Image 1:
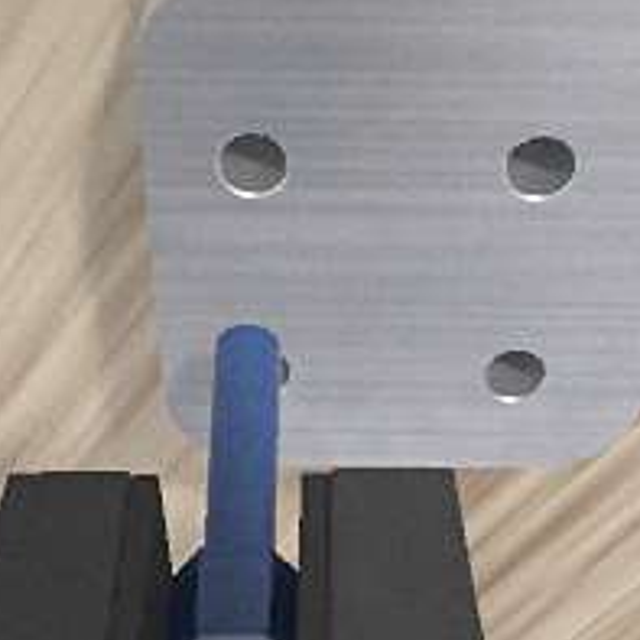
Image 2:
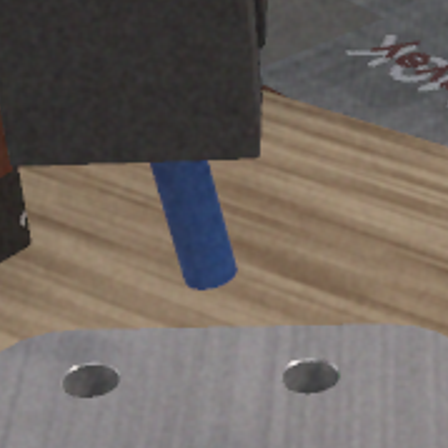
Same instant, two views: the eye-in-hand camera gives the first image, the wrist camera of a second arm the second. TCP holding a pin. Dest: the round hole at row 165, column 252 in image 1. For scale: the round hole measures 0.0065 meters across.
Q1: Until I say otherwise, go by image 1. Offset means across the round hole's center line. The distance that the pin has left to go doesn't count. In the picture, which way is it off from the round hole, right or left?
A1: right

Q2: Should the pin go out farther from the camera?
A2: No

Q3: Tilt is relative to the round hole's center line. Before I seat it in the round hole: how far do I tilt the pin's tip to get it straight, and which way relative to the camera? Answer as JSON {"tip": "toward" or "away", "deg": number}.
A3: {"tip": "away", "deg": 8}

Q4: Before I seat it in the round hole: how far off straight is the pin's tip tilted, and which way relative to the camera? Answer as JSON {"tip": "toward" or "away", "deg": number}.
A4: {"tip": "toward", "deg": 8}

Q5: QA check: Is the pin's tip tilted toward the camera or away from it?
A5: The tip is tilted 8° toward the camera.
